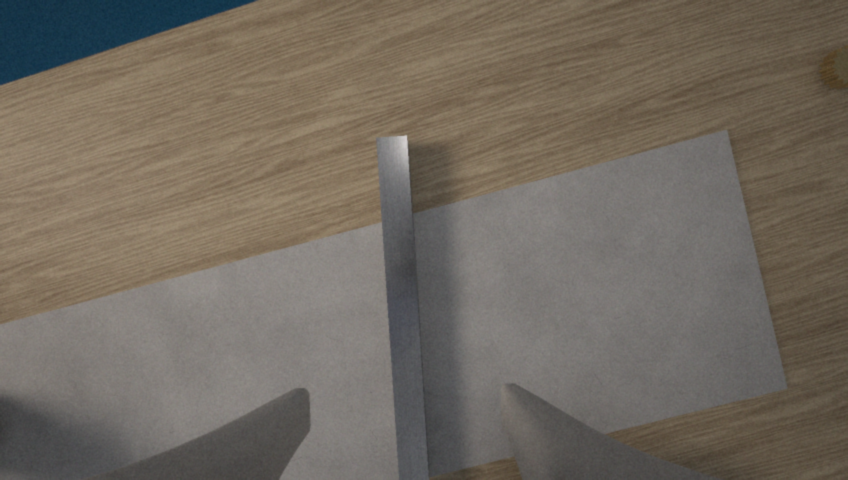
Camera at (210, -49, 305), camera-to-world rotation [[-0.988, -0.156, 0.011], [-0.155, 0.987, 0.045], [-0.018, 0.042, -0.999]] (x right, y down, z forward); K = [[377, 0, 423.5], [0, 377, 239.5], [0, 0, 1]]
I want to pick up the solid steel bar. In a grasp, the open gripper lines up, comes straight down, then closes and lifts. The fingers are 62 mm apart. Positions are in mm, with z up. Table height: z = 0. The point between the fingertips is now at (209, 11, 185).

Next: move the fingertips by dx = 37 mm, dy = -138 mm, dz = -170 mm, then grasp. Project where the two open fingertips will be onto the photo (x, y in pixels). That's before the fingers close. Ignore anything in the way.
(359, 117) and (440, 114)

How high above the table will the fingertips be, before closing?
15 mm

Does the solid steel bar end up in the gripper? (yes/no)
no

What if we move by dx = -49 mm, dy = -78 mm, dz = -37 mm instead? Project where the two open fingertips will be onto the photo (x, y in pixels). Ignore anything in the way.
(481, 201) and (632, 197)

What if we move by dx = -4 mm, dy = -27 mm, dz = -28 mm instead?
(352, 310) and (509, 306)

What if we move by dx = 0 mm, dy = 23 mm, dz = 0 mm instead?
(300, 478) and (489, 474)
